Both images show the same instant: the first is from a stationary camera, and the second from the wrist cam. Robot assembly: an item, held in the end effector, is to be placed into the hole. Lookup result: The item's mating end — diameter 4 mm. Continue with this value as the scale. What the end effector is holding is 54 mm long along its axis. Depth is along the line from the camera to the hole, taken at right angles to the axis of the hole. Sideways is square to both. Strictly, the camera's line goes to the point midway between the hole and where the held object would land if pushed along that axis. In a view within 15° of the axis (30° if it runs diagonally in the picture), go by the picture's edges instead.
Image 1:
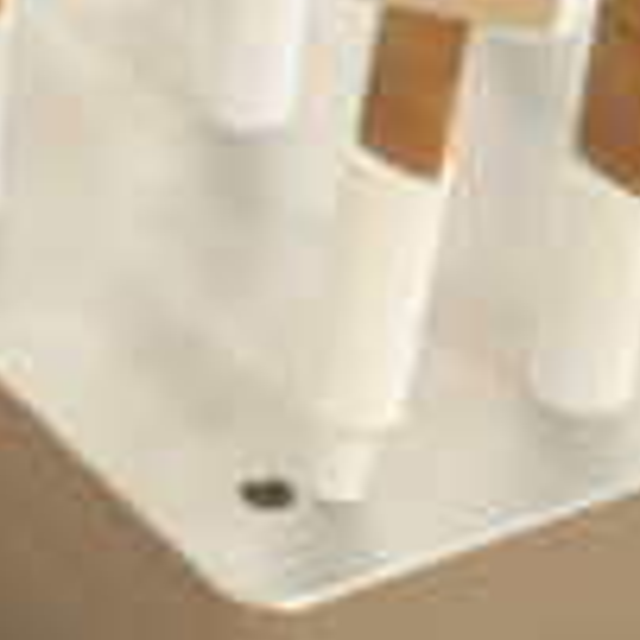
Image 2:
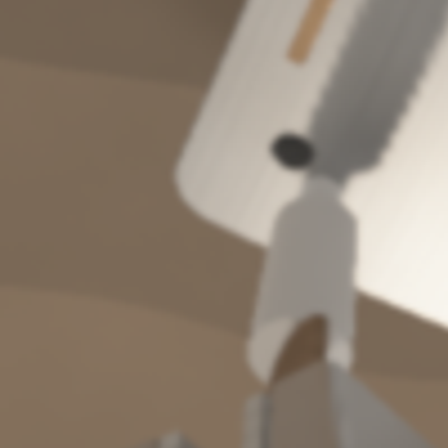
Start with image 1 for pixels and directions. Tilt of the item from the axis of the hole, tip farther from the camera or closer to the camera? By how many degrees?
Closer, 12 degrees

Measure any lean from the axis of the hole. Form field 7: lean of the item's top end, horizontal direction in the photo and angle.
Right, 3°

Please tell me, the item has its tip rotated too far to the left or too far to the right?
Too far to the left.

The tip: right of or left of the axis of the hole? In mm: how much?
Right, 5 mm

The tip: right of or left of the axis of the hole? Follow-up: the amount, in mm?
Right, 5 mm

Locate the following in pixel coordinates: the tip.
(334, 490)

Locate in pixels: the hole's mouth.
(267, 492)

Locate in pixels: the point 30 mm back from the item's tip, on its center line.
(405, 116)

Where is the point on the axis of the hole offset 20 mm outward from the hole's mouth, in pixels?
(295, 271)

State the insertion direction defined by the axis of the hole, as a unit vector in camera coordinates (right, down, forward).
[0.01, 0.78, 0.63]

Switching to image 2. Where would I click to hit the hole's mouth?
(292, 152)

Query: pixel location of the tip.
(320, 193)

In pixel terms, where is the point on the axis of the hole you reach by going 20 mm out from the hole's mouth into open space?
(222, 266)

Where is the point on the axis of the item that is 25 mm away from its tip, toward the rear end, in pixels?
(301, 343)

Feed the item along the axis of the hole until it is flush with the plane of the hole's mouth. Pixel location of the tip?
(321, 190)

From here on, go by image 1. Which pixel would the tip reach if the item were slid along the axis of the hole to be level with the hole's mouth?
(333, 496)
